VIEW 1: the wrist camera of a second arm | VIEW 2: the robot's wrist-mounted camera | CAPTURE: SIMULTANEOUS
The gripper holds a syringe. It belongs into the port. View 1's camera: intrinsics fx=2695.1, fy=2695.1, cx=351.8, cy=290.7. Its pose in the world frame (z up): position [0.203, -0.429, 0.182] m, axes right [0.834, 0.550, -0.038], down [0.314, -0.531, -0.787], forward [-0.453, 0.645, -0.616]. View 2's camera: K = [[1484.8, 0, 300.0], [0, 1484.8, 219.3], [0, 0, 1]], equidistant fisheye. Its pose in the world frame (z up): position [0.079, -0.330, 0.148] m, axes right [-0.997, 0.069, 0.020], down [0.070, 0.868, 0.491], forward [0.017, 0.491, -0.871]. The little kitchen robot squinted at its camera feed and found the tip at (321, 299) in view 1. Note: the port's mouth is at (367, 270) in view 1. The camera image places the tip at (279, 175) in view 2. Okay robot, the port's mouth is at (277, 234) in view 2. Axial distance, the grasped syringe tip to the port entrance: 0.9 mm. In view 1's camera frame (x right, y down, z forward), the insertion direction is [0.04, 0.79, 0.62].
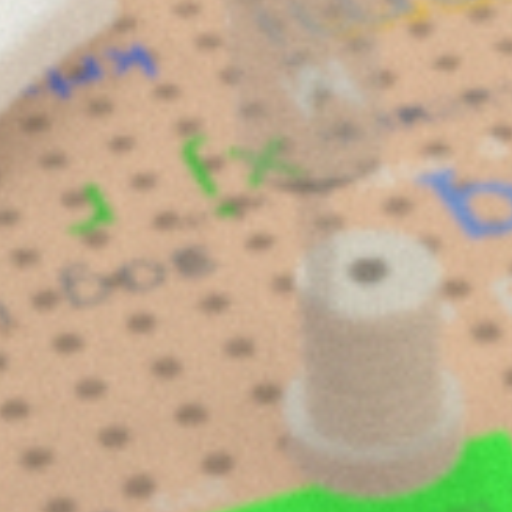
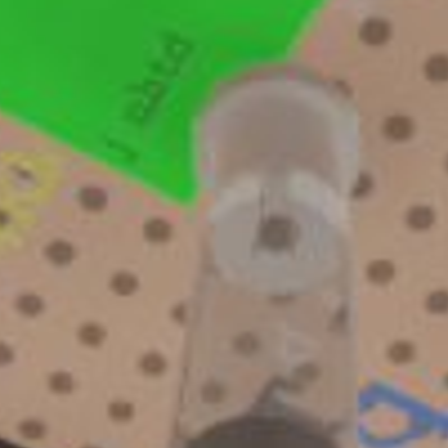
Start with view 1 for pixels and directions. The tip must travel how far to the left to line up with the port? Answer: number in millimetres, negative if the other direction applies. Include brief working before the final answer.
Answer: Tip at (321, 299), port at (367, 270)
Gap along the axis ≈ 0.9 mm
Pushed straight in, it lands at (322, 306)
Its miss has a component of 47.6 px to the left
Scale that way ≈ 10.33 px/mm
Offset = 47.6 / 10.33 = 4.6 mm
Answer: -4.6
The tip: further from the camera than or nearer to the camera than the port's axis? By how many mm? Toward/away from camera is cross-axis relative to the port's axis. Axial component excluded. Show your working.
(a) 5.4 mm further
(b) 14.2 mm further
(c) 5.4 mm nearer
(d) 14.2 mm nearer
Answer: View 1: tip at (321, 299), port at (367, 270)
View 2: tip at (279, 175), port at (277, 234)
Let g be the gap along the axis, d the offset away from view 1's camera, and s the offset to the right in view 1
s ≈ -4.6 mm
In view 1 it looks -2.5 mm out along the axis: 0.79 g + 0.61 d + 0.01 s = -2.5
In view 2 it looks 0.2 mm across the axis (right is positive): 0.63 d - 0.78 s = 0.2
Solving: g = 1.0 mm, d = -5.4 mm
Answer: c
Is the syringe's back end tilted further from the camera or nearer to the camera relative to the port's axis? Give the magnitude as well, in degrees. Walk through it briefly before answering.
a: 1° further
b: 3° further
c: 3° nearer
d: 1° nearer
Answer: Tip at (321, 299)
30 mm back along its center line: (303, 46)
If it were straight, that would be at (306, 34)
The difference has a component of 11.0 px nearer to the camera
At about 6.11 px/mm, that's 11.0 / 6.11 = 1.8 mm
Its back end leans asin(1.8 / 30) = 3° that way, so its tip points further from the camera
Answer: c
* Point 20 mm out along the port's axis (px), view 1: (360, 100)
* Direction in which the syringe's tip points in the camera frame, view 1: [0.04, 0.75, 0.66]
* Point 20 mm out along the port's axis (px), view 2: (279, 349)
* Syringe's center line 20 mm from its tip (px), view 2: (273, 275)
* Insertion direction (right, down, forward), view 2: [-0.02, -0.49, 0.87]
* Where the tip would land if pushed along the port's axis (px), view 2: (279, 170)
